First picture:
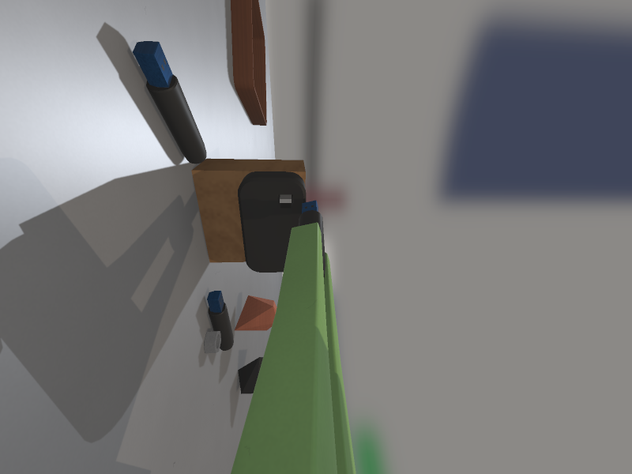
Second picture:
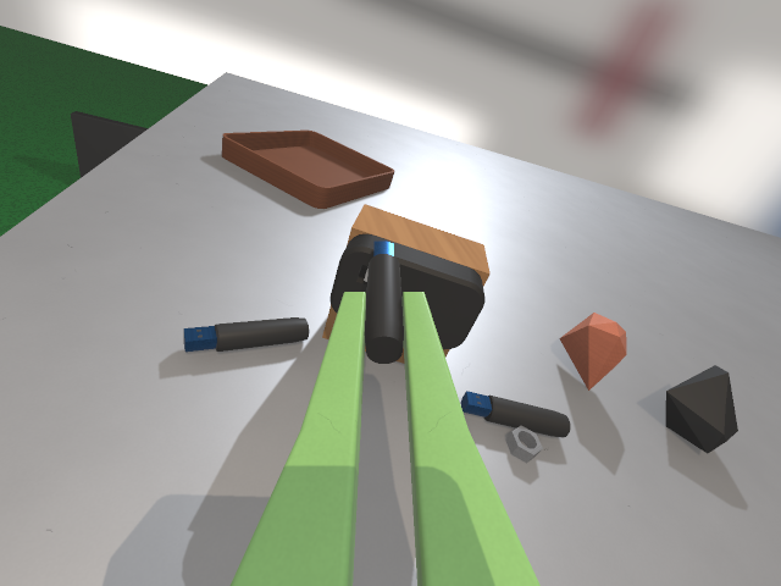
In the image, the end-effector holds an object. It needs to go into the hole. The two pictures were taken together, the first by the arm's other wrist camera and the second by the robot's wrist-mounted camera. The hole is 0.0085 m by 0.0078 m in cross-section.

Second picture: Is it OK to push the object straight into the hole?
No. Tilt the object's rear end 9 deg to the left and 3 deg nearer to the camera, pivoting on its leading end. Turn it 16 deg clockwise, as seen from its rear end. Move the object 0.003 m to the left and 0.014 m further from the camera. Then push it straight in.
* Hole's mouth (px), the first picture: (285, 201)
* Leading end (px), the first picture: (310, 206)
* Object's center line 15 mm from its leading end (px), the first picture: (310, 222)
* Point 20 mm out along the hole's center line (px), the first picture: (284, 216)
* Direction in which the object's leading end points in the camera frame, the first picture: [-0.02, -0.62, 0.79]
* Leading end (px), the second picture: (384, 249)
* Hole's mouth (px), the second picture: (367, 276)
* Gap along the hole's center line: 0.001 m
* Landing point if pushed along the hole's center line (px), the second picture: (384, 248)
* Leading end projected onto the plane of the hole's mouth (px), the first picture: (310, 206)

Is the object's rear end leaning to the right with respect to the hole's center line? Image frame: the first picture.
No

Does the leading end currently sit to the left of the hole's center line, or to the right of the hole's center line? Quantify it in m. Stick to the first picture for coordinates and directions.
Right, 0.014 m
